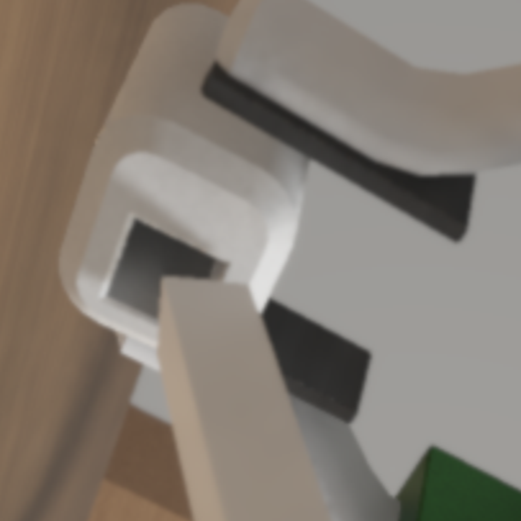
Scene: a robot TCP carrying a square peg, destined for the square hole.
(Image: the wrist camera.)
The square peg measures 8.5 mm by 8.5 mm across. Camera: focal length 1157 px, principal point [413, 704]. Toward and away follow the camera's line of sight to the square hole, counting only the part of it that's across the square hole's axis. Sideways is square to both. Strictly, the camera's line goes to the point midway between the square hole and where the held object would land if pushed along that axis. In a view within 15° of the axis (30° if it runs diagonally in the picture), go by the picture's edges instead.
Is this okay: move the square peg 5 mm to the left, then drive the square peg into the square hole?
No. Tilt the square peg's back end 16° to the left and 7° away from the viewer, pivoting on its leading end. Twist it 14° clockwise, as seen from its back end. Then make that move, and guide it straight in.

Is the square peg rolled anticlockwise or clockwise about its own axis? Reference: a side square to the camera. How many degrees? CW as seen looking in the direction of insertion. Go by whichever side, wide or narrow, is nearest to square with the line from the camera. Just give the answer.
20° clockwise
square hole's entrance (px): [163, 281]
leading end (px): [201, 317]
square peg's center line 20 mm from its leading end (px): [234, 434]
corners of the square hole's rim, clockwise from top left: [132, 218], [225, 264], [192, 339], [103, 298]
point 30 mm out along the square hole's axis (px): [102, 467]
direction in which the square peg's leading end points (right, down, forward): [-0.26, -0.73, 0.63]
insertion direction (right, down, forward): [0.03, -0.76, 0.65]
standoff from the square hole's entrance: 3 mm
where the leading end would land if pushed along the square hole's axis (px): [206, 300]
